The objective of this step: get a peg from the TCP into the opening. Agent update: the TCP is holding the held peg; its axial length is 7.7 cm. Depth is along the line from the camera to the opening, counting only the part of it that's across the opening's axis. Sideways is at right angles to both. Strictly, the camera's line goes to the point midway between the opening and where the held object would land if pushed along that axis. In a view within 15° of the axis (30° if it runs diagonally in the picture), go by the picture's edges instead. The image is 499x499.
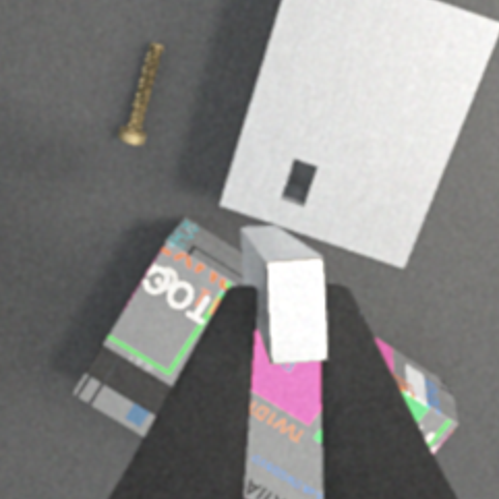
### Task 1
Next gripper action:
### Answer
Swing the peg's tail end 7° to the left and 19° further from the camera, pivoting on its tip. Turn it 20° clockwise, as seen from its tail end. Move the peg 2.4 mm to the right and 2.4 mm further from the camera. Then guide it straight in.
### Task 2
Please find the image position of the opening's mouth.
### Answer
(299, 182)
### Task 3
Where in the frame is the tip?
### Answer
(259, 257)
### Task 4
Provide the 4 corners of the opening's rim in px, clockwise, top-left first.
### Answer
(293, 157), (318, 166), (304, 207), (279, 198)
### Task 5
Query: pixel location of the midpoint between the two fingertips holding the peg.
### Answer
(288, 294)
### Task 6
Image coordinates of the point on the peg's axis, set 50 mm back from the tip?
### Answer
(279, 285)
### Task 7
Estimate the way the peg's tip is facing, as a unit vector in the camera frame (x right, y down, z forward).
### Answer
[-0.14, -0.04, 0.99]
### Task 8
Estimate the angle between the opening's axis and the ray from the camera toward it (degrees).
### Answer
16°
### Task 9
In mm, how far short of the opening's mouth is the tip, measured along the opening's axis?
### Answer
Unclear at this size: roughly 68 to 96 mm. A closer look would settle it.
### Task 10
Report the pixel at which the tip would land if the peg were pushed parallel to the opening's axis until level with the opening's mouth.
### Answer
(295, 174)
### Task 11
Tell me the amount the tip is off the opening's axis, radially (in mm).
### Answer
3.4 mm
